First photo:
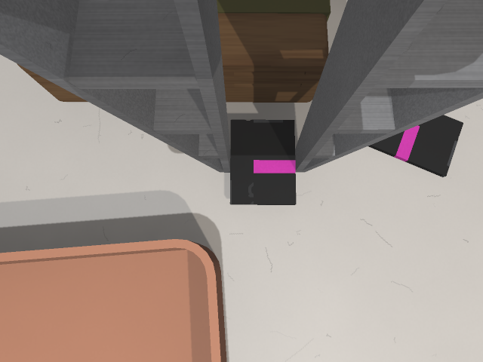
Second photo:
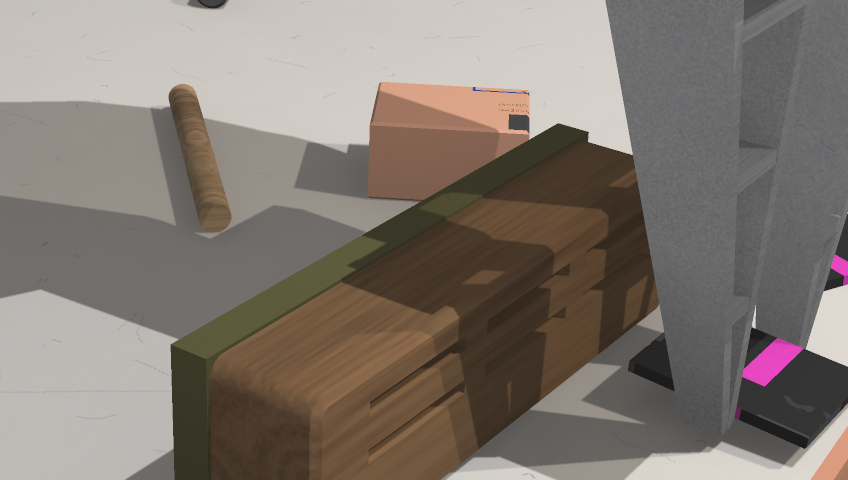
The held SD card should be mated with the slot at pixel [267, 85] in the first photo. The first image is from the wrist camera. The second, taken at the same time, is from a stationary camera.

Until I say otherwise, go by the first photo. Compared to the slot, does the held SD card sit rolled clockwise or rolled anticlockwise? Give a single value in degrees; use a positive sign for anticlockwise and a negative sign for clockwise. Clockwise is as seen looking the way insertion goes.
0.6
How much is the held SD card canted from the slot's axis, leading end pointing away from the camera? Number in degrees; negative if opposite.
-4.2
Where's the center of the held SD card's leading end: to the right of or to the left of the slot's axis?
Left
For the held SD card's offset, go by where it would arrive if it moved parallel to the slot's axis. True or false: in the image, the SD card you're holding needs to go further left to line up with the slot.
False
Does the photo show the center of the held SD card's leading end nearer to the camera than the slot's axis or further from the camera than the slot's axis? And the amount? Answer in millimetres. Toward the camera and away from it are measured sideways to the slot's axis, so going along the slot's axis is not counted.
8 mm further
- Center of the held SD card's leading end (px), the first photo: [262, 120]
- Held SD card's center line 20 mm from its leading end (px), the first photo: [262, 172]
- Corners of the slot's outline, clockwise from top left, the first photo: [234, 83], [301, 83], [300, 87], [234, 86]
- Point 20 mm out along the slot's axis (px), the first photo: [268, 137]
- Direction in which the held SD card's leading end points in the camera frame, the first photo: [0.00, -0.99, 0.14]
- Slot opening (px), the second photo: [618, 273]
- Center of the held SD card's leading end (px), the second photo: [662, 336]
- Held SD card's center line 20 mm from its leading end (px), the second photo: [769, 382]
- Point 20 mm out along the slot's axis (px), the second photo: [724, 309]
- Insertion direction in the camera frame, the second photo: [-0.82, -0.28, 0.50]
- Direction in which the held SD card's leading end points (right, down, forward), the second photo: [-0.81, -0.35, 0.47]
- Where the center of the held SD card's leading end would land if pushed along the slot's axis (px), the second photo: [609, 318]
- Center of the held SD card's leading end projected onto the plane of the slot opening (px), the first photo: [262, 95]
